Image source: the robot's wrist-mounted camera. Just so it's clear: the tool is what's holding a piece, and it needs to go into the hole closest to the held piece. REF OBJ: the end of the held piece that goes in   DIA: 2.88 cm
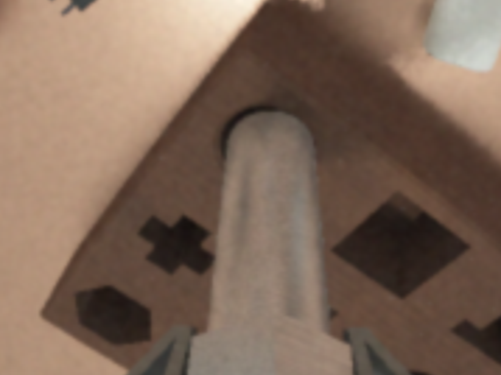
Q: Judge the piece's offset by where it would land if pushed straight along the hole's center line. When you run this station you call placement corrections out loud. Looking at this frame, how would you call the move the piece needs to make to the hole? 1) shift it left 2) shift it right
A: 1
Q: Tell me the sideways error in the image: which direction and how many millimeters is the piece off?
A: Right, 1.7 mm
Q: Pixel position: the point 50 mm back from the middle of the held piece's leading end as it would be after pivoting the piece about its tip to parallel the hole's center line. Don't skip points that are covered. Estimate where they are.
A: [242, 240]
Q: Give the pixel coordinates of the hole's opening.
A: [264, 151]
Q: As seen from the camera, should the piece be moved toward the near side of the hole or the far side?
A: far
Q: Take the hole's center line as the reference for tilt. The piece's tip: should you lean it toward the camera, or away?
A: toward
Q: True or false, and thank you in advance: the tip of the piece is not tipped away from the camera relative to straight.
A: False
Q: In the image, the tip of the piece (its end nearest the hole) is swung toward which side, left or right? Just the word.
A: left
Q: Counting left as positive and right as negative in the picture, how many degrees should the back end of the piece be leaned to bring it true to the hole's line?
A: 8°
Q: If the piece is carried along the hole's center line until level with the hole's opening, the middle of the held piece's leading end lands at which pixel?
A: [272, 140]
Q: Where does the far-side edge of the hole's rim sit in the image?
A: [253, 187]
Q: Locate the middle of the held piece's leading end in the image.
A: [270, 146]
